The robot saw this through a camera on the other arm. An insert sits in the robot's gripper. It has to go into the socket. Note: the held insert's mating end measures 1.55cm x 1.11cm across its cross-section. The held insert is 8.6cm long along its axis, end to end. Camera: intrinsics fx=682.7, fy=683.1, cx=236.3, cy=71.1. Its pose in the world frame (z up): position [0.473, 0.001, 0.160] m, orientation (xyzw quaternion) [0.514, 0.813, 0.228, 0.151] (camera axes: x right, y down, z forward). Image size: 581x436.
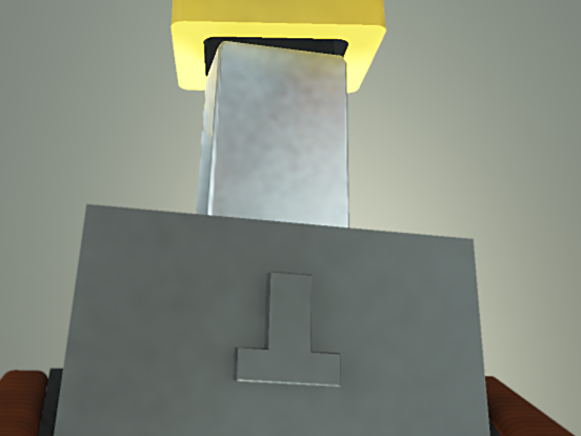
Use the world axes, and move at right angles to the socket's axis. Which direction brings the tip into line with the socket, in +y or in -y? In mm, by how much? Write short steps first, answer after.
Move right ≈ -0.1 mm, along [-0.46, 0.89, 0.03]
Move away from the camera ≈ 2.1 mm, along [0.72, 0.39, -0.57]
y: -0.1 × 0.89 + 2.1 × 0.39 = 0.7 mm
Final answer: 0.7 mm +y

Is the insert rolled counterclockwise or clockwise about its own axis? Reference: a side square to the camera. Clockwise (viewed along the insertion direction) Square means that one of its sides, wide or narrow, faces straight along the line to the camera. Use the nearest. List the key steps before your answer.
Across its tip, its midline runs from x=215, y=58 to x=331, y=73
Square to the camera, that would run from x=214, y=64 to x=333, y=68
So it's rolled about 12° clockwise
Final answer: clockwise

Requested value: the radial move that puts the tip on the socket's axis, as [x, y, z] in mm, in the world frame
[1.5, 0.7, -1.2]

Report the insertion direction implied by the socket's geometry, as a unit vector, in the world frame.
[-0.52, -0.24, -0.82]

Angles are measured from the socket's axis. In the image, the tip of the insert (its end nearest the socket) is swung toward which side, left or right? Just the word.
right

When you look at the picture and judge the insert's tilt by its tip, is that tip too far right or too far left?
The tip is too far right.

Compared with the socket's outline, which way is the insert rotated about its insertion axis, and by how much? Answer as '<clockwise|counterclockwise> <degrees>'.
clockwise 9

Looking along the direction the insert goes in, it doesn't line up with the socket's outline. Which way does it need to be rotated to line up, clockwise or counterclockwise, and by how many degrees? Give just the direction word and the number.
counterclockwise 9

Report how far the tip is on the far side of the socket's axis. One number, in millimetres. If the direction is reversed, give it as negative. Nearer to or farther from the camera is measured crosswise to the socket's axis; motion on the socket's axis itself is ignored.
-2.1

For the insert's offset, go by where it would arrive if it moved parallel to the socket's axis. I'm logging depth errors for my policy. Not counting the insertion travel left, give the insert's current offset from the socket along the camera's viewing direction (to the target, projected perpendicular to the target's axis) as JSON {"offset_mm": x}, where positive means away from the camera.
{"offset_mm": -2.1}

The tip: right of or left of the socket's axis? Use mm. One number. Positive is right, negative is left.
0.1
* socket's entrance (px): x=273, y=60
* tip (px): x=273, y=66
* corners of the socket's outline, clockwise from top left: x=202, y=35, x=351, y=38, x=334, y=81, x=205, y=79
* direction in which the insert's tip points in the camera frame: [0.05, -0.91, 0.40]
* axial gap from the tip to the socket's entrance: 1.7 mm
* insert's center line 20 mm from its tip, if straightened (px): x=275, y=228
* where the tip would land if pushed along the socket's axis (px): x=273, y=53
